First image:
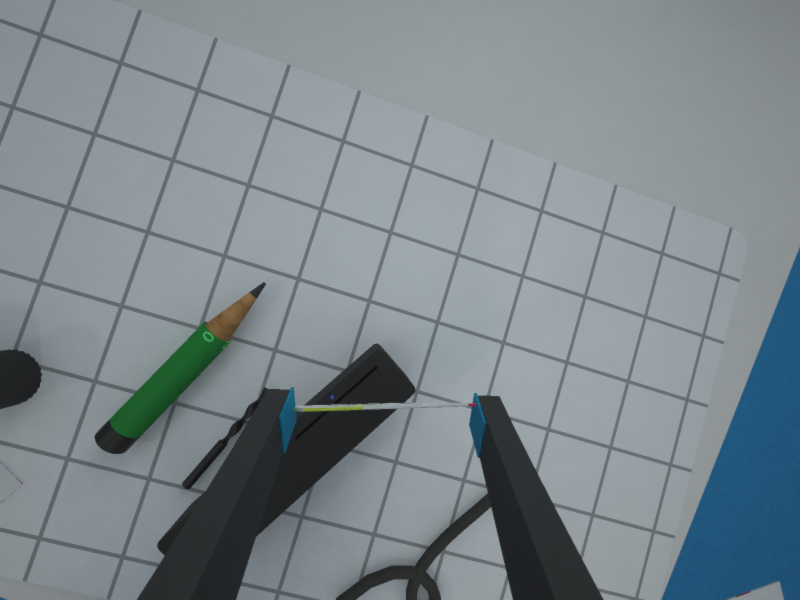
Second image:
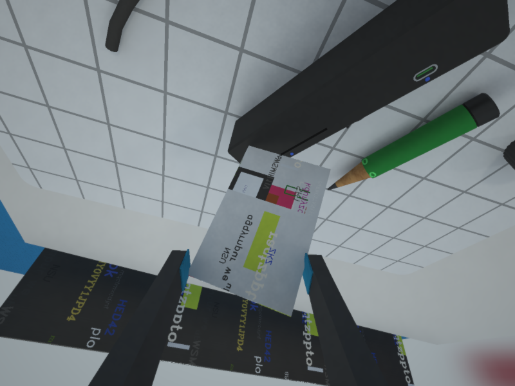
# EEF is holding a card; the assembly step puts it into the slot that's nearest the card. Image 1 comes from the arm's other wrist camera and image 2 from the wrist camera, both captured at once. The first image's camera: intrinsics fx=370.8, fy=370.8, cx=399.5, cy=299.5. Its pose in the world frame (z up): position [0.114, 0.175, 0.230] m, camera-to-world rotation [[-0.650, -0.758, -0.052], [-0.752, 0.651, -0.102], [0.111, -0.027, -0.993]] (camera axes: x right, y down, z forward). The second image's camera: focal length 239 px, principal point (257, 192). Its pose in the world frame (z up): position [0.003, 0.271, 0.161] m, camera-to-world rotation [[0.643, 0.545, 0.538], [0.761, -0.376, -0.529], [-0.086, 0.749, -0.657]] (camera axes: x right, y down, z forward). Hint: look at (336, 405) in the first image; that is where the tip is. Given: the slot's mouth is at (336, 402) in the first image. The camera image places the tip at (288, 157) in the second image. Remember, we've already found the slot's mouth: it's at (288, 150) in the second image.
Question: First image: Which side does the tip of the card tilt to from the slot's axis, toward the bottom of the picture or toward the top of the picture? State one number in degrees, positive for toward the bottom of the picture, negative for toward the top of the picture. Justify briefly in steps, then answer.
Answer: Tip at (336, 405)
50 mm back along its center line: (364, 406)
If it were straight, that would be at (328, 440)
The difference has a component of 31.0 px toward the top of the picture
At about 2.74 px/mm, that's 31.0 / 2.74 = 11.3 mm
Its back end leans asin(11.3 / 50) = 13° that way, so its tip points toward the bottom of the picture
Answer: 13

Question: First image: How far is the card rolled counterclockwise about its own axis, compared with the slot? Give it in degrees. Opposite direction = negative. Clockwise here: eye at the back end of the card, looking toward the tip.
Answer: -43

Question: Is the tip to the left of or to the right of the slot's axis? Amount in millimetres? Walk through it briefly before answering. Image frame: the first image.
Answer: Tip at (336, 405), slot at (336, 402)
Gap along the axis ≈ 7.0 mm
Pushed straight in, it lands at (337, 402)
Its miss has a component of 0.3 px right
Scale that way ≈ 1.97 px/mm
Offset = 0.3 / 1.97 = 0.2 mm
Answer: right, 0.2 mm

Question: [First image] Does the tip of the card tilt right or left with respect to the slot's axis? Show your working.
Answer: Tip at (336, 405)
50 mm back along its center line: (364, 406)
If it were straight, that would be at (328, 440)
The difference has a component of 36.0 px right
At about 2.75 px/mm, that's 36.0 / 2.75 = 13.1 mm
Its back end leans asin(13.1 / 50) = 15° that way, so its tip points left
Answer: left
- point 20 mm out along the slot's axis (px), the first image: (334, 413)
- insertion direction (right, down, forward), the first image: [-0.11, 0.03, 0.99]
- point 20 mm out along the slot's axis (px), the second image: (288, 171)
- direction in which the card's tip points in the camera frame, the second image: [0.34, -0.83, 0.43]
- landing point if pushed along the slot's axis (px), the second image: (288, 150)

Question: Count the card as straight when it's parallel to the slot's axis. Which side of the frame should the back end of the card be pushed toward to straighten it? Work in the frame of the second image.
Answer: Right

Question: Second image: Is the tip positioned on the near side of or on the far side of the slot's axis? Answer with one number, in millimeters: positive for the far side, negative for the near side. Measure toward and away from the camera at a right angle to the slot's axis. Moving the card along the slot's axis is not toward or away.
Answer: 0.1

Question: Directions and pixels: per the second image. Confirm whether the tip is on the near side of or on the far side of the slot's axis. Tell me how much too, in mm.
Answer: far side, 0.1 mm
